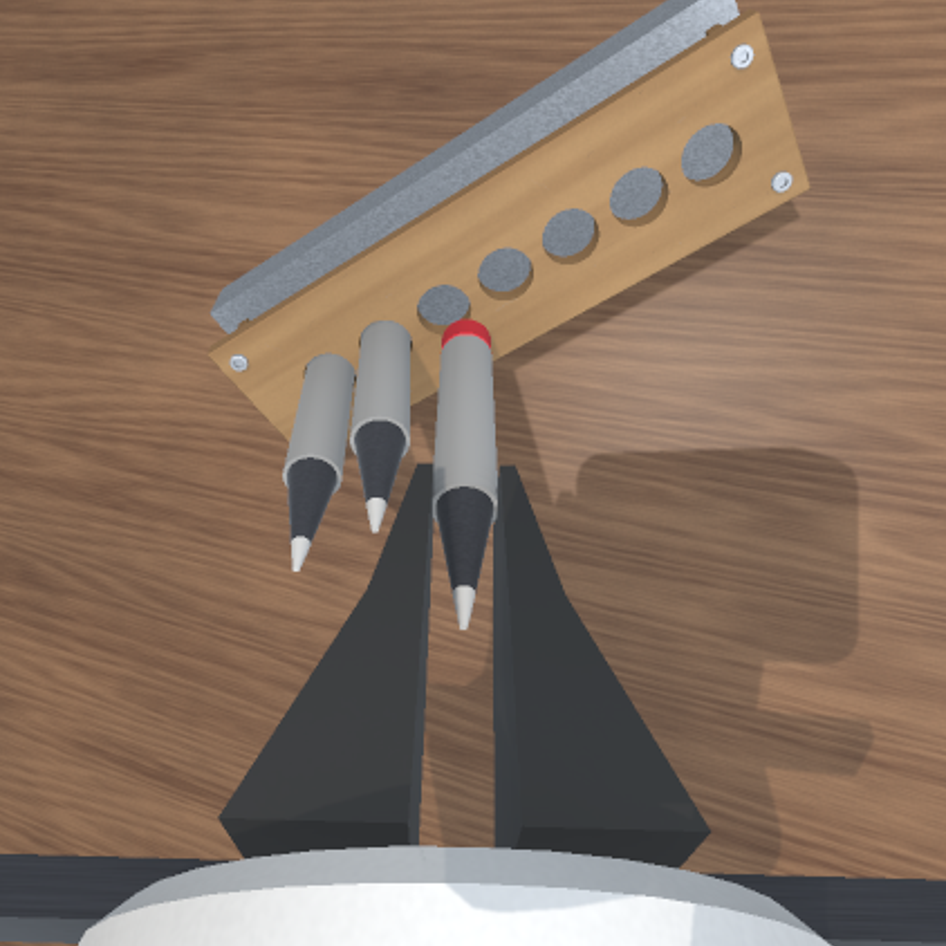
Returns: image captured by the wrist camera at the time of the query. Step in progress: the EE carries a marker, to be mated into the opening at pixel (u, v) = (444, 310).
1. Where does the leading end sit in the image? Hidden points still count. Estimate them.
(466, 339)
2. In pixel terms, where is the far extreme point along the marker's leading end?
(468, 357)
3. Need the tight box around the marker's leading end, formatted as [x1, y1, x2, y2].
[446, 321, 486, 357]
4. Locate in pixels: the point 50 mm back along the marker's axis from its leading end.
(465, 466)
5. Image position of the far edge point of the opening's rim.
(447, 334)
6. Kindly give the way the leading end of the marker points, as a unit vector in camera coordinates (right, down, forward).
[0.01, -0.60, 0.80]
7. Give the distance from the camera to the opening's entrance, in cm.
17.5 cm
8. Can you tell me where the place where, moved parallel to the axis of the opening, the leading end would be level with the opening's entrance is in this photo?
(466, 338)
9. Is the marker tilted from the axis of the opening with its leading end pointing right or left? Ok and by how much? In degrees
Right, 4°
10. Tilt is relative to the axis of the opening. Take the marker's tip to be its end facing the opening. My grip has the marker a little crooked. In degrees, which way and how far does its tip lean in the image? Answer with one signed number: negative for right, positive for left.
-4°
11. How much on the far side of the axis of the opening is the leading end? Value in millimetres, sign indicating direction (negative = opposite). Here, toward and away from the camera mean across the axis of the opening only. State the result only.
8.1
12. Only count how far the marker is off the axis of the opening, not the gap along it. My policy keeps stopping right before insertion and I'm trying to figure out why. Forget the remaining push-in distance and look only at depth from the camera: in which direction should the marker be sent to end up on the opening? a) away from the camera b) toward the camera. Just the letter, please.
b
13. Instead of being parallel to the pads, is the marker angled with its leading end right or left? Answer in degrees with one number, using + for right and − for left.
0
